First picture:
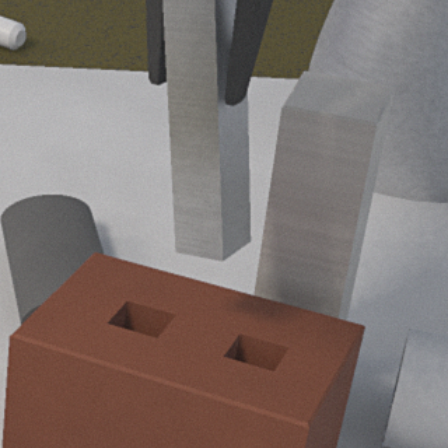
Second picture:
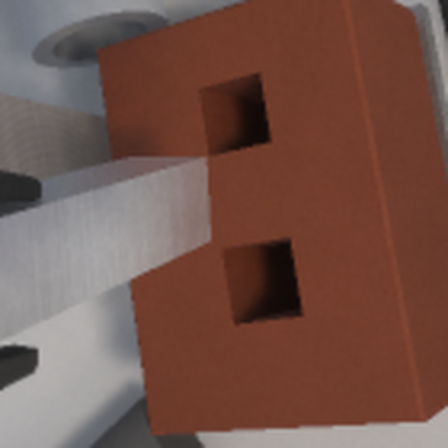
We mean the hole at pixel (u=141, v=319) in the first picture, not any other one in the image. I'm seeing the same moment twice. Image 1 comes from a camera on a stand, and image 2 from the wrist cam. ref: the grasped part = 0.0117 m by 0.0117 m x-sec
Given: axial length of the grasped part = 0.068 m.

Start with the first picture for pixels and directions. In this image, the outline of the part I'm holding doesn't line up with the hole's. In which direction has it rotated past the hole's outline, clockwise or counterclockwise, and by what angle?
Clockwise, 12°.
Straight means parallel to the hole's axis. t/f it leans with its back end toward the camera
false
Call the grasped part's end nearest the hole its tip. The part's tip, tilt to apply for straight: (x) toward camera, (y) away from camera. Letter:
y
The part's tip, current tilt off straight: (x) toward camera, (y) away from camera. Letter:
x
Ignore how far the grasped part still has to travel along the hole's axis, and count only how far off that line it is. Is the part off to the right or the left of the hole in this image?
The right
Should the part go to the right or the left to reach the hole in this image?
The left
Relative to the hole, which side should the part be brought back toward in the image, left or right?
Left
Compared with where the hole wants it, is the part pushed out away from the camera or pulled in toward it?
Pulled in
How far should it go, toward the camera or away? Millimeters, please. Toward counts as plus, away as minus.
-3.0 mm
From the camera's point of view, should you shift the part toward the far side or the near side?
The far side
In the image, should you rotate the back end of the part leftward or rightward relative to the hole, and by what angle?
Rightward, 10°
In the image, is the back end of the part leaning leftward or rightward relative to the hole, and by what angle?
Leftward, 10°
